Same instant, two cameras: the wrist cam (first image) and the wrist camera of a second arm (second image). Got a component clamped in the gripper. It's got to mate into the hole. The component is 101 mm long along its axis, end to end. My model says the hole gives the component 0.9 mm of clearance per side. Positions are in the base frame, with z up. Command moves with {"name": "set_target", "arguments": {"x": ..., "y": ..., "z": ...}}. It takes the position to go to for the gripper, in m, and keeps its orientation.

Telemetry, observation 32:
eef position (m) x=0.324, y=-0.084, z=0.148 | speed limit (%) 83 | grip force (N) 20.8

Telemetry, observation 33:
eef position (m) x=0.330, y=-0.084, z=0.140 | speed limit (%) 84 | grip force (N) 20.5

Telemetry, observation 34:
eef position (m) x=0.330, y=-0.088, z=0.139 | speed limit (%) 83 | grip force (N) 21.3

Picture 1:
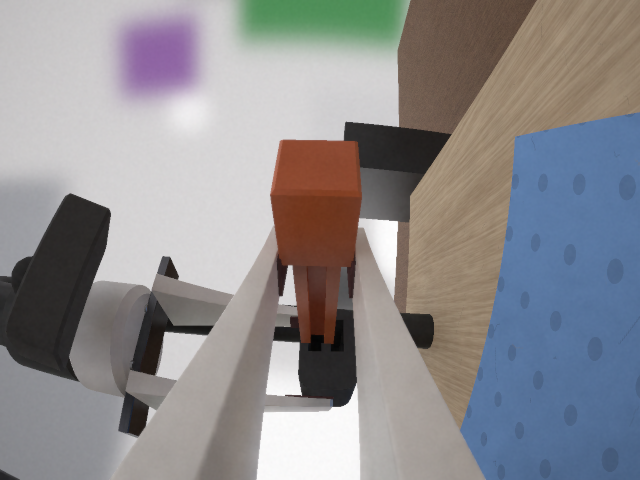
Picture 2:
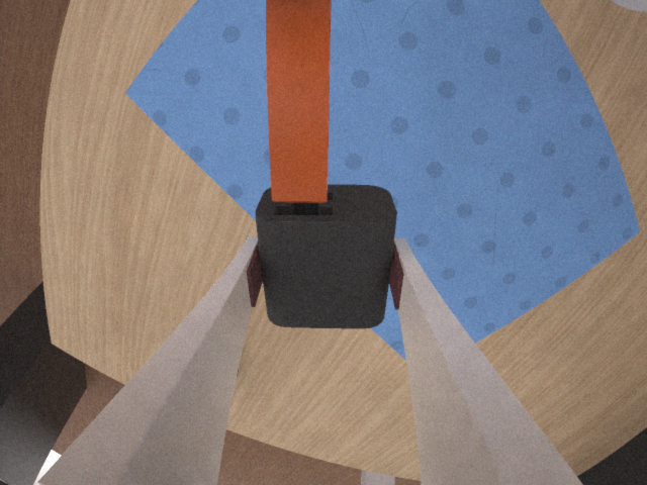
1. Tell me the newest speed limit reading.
83%
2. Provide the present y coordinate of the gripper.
-0.088
